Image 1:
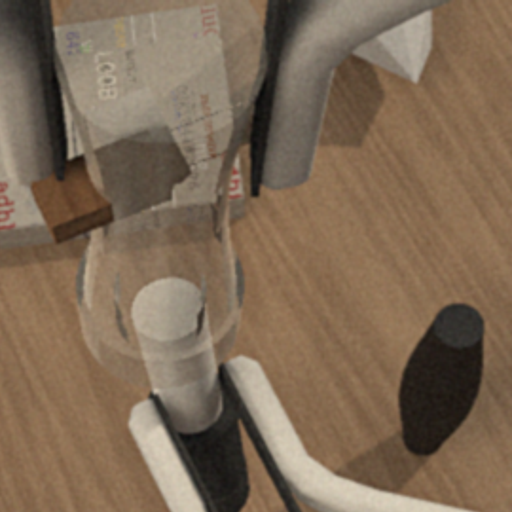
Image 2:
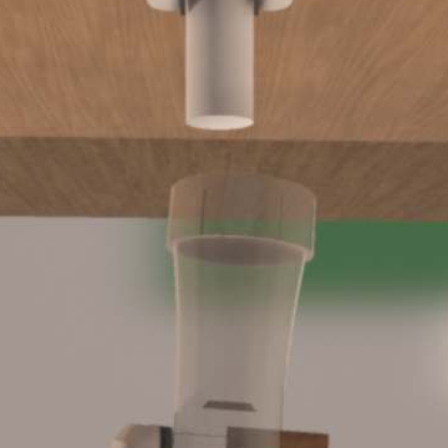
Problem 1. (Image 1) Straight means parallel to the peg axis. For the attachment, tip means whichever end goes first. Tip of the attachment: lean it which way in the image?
Right
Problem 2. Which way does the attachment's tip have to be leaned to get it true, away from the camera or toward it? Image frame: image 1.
Toward
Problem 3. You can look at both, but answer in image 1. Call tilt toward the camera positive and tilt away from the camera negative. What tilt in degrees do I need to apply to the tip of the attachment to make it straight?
+9°
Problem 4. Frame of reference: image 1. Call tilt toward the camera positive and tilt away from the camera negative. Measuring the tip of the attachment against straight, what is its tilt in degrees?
-9°
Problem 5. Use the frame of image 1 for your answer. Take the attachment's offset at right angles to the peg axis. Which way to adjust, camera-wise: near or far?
Far.
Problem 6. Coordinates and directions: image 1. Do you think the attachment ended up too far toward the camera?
Yes
